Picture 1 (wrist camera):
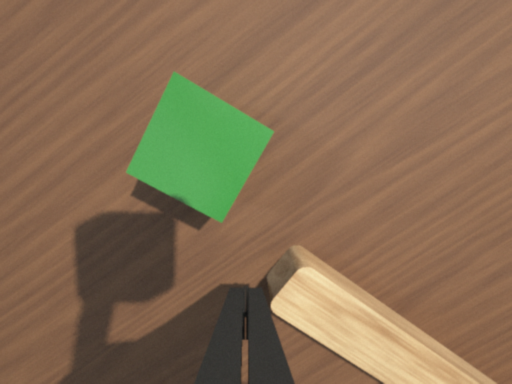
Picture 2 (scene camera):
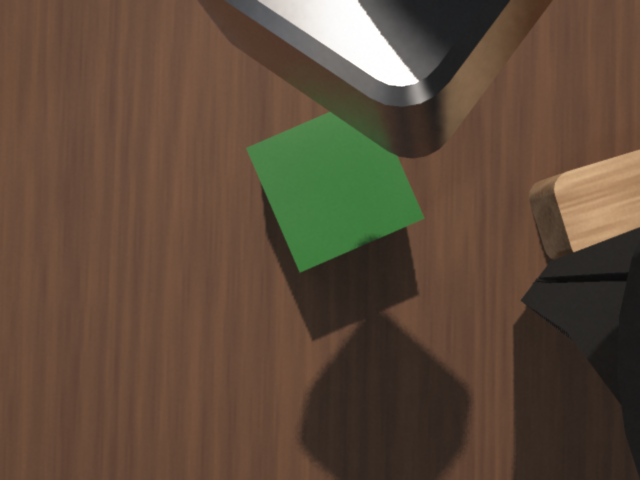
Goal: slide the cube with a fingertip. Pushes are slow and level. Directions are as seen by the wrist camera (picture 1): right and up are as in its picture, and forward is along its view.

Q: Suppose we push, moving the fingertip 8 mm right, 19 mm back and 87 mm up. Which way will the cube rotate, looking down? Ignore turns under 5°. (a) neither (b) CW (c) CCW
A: c

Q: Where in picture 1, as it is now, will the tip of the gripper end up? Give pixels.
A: [262, 105]

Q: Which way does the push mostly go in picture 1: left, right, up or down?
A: up

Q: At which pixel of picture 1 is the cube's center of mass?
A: [208, 149]

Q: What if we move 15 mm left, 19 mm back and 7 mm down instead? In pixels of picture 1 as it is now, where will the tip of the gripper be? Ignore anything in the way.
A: [207, 334]

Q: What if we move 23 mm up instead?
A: [245, 252]

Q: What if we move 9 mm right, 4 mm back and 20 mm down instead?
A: [265, 345]
